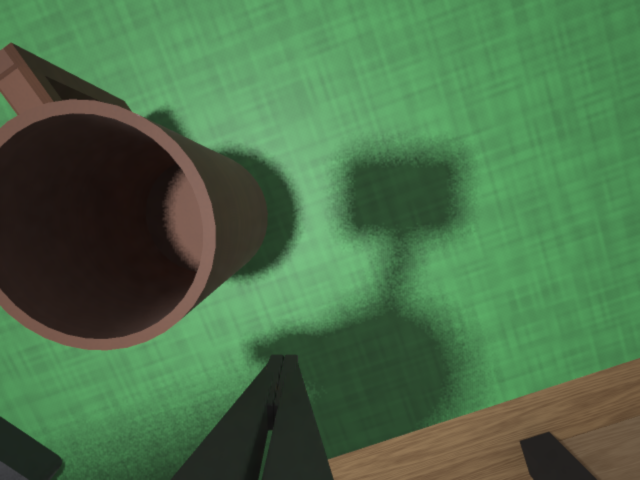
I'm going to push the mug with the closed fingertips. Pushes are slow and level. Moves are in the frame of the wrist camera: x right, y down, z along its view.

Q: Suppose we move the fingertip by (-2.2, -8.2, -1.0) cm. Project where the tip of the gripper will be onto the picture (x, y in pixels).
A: (234, 200)

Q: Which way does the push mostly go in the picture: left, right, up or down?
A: up

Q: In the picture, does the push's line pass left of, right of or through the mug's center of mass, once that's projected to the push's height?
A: Right of it

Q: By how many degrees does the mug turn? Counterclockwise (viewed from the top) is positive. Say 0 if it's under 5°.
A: 29

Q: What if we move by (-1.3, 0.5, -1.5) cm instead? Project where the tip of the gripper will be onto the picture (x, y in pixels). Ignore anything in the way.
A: (252, 390)

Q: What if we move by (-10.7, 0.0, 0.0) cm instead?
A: (72, 364)
